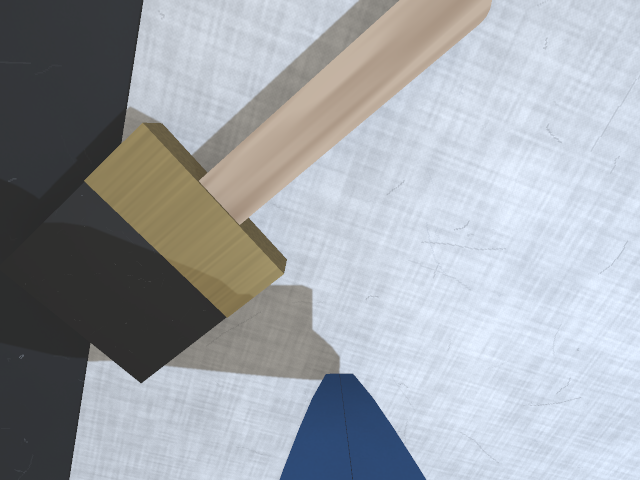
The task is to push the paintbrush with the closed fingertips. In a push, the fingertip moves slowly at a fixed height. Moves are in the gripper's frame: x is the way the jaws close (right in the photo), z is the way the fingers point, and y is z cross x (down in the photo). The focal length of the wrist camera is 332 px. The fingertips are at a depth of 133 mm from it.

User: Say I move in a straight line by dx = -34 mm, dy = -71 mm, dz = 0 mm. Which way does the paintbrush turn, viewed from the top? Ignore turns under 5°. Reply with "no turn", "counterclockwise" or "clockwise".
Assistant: counterclockwise

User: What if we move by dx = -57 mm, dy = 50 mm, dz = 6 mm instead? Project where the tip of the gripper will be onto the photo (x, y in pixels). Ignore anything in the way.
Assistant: [213, 462]

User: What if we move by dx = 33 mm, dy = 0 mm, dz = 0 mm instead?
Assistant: [421, 381]
